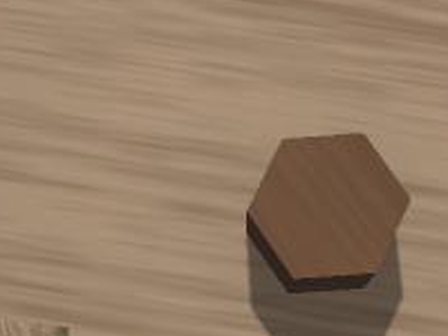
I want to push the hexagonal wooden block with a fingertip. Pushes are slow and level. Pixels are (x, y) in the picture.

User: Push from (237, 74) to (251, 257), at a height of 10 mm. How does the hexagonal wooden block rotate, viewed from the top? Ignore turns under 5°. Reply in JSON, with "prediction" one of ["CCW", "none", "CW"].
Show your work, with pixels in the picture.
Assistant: In the picture, it goes mostly down.
The center of mass is at (324, 216). Projected to the push's height, it's at (322, 222).
The push's line passes left of the center of mass.
Pushing down, left of the center of mass, turns it counterclockwise.
Answer: {"prediction": "CCW"}
